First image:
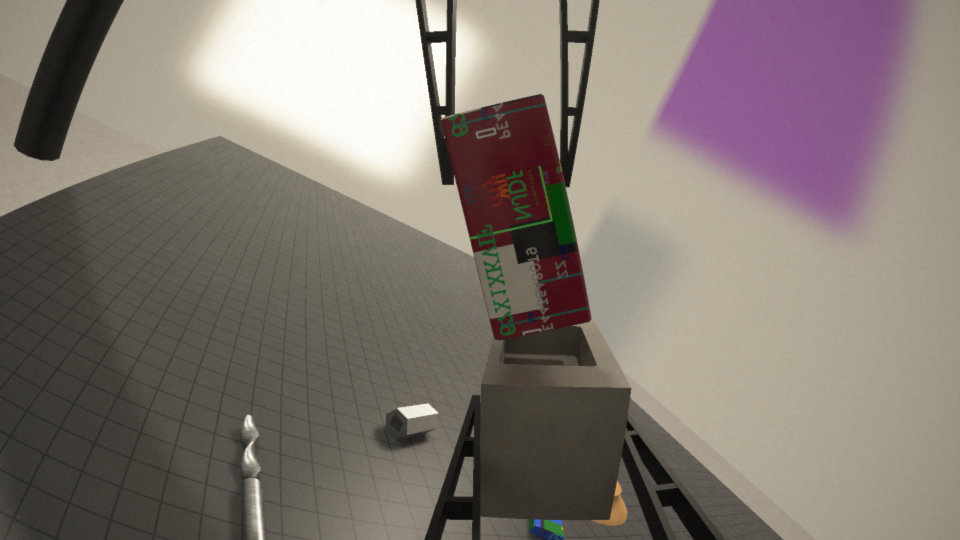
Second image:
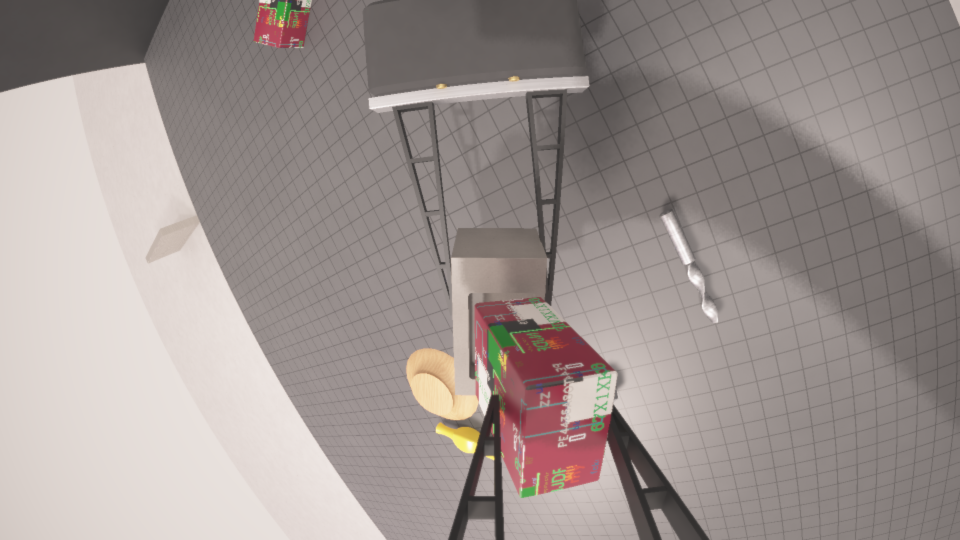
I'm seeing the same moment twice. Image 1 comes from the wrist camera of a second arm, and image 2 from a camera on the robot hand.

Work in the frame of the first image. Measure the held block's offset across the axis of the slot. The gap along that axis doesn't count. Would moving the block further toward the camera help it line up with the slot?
No

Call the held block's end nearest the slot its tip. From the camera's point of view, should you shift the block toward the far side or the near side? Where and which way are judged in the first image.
The far side

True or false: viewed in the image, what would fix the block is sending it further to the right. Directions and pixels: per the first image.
True

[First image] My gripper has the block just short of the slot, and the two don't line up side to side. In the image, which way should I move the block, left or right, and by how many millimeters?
Right, 2.4 mm

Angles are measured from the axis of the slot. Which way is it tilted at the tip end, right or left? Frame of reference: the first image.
right

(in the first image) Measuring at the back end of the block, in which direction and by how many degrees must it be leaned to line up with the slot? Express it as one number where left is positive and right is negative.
-14°

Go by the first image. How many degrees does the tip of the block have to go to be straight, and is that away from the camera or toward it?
5°, toward the camera
